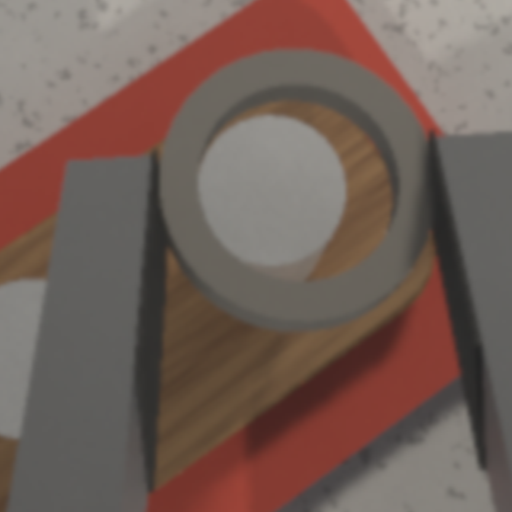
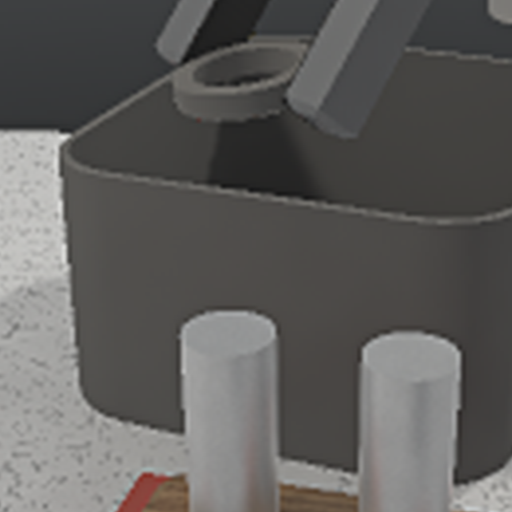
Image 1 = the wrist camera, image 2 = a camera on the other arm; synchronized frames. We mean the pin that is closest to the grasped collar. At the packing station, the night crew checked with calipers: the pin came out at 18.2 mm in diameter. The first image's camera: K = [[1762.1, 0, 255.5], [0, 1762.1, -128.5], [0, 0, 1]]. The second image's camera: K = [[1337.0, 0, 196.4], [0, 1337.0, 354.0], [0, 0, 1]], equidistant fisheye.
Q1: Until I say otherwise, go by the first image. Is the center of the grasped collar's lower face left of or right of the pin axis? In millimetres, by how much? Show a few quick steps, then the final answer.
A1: Lower end at (293,195), pin at (271,189)
Gap along the axis ≈ 45.5 mm
Pushed straight on, it lands at (276,248)
Its miss has a component of 4.9 px right
Scale that way ≈ 8.25 px/mm
Offset = 4.9 / 8.25 = 0.6 mm
Answer: right, 0.6 mm
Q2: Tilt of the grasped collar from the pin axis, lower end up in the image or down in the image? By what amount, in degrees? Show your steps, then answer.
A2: Lower end at (293,195)
10 mm back along its center line: (305,163)
If it were straight, that would be at (298,179)
The difference has a component of 15.9 px up in the image
At about 11.03 px/mm, that's 15.9 / 11.03 = 1.4 mm
Its back end leans asin(1.4 / 10) = 8° that way, so its lower end points down in the image
Answer: down, 8 degrees
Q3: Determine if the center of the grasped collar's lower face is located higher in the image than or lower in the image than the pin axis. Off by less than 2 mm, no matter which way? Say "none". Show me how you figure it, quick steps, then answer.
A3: Lower end at (293,195), pin at (271,189)
Gap along the axis ≈ 45.5 mm
Pushed straight on, it lands at (276,248)
Its miss has a component of 59.3 px down in the image
Scale that way ≈ 8.34 px/mm
Offset = 59.3 / 8.34 = 7.1 mm
Answer: lower
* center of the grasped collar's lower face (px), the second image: (250,92)
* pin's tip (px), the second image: (228,332)
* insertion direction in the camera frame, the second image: [0.04, 0.87, 0.48]
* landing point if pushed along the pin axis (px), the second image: (256,320)
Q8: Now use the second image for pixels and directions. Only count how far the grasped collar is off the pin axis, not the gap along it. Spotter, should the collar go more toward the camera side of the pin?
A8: Yes
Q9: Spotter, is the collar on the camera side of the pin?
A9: No
